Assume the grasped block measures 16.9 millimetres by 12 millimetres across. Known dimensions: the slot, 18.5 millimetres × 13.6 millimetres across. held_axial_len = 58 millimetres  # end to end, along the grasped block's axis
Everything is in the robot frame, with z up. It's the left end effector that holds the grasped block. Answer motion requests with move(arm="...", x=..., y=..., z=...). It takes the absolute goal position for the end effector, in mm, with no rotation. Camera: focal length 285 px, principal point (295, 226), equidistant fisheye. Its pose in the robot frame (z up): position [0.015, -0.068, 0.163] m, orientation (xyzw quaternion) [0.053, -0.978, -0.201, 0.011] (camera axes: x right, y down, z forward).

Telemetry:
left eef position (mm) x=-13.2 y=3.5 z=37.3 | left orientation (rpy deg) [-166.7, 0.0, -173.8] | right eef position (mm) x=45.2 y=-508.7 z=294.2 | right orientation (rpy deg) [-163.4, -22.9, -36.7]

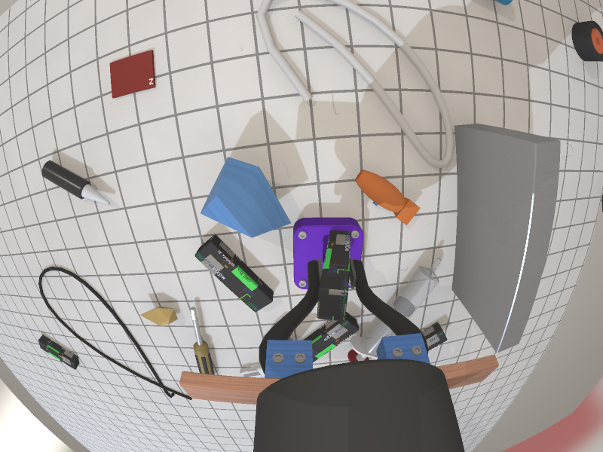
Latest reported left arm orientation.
[-166.7, 0.0, -173.8]
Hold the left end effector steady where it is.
move(arm="left", x=-13.2, y=3.5, z=37.3)
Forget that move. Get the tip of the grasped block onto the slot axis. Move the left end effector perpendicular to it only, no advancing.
move(arm="left", x=-10.9, y=8.2, z=37.3)
